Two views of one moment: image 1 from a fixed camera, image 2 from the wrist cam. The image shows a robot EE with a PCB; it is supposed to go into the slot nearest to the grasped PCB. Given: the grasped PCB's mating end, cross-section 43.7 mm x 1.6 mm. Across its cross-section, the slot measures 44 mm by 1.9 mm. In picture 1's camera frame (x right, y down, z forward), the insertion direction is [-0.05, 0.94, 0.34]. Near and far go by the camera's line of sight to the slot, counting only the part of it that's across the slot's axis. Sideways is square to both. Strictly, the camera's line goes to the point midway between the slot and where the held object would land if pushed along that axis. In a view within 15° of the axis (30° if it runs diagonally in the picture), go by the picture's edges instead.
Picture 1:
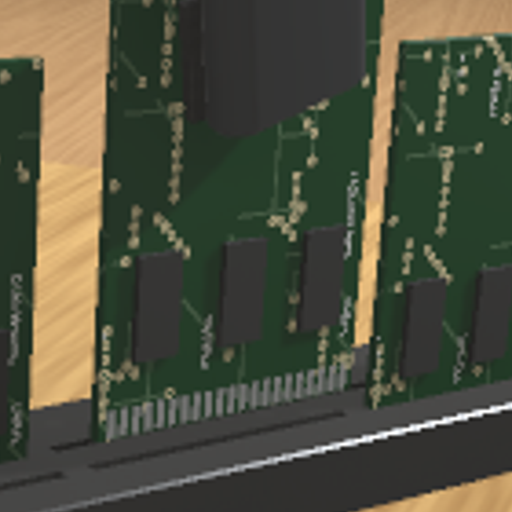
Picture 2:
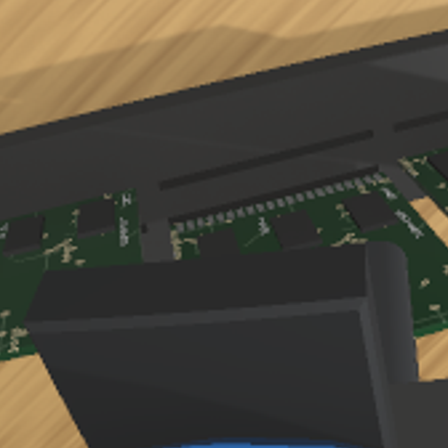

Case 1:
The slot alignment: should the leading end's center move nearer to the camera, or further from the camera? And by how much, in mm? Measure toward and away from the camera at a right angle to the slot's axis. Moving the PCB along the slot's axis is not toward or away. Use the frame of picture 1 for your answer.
0 mm
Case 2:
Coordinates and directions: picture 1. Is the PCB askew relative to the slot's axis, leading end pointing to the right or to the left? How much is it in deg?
0°
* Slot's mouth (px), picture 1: (223, 439)
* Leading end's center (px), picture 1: (225, 414)
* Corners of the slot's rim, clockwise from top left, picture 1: (86, 465), (339, 410), (349, 414), (96, 470)
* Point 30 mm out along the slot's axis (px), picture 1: (240, 213)
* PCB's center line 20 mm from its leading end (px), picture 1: (235, 264)
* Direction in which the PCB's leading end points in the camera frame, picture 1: [-0.04, 0.94, 0.34]
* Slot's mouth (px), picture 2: (275, 195)
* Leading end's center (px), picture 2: (278, 202)
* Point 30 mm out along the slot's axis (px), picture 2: (308, 261)
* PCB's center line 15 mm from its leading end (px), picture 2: (293, 233)
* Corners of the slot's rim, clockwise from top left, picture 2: (167, 218), (378, 164), (379, 173), (169, 226)
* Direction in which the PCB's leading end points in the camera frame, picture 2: [-0.27, -0.30, 0.91]
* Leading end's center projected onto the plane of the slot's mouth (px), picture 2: (275, 195)
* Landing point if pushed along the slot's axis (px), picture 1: (223, 439)
